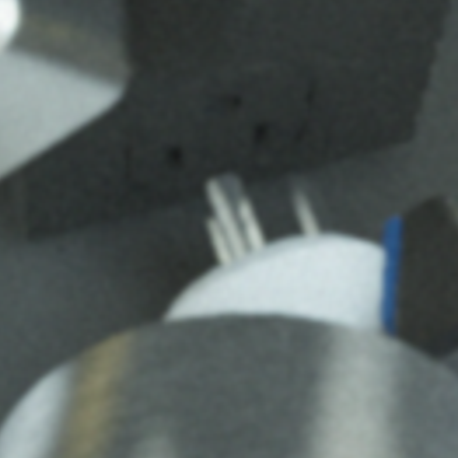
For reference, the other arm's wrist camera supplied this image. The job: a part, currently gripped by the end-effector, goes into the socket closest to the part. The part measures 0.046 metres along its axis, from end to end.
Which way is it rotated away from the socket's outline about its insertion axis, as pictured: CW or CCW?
CCW
